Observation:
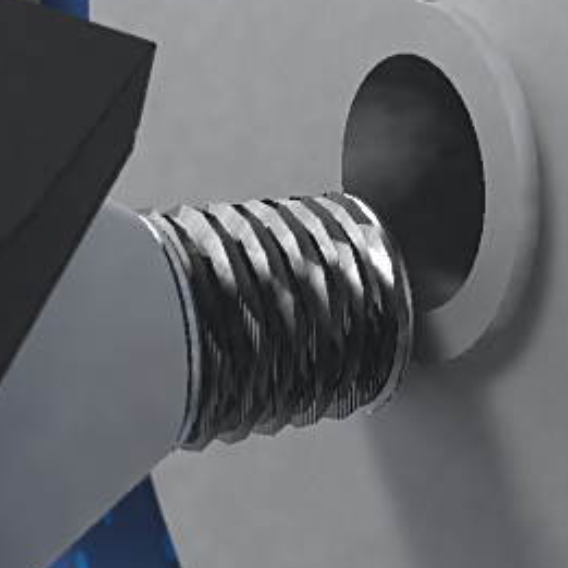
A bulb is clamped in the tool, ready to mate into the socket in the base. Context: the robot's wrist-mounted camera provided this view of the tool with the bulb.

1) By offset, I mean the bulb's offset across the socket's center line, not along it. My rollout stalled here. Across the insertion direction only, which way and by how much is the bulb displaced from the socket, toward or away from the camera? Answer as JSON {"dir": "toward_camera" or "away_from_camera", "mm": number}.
{"dir": "away_from_camera", "mm": 8.4}

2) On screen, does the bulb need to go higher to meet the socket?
Yes

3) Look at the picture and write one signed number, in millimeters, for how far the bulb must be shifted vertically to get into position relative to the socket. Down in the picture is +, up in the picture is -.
-8.1 mm

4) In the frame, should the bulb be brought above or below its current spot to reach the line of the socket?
Above
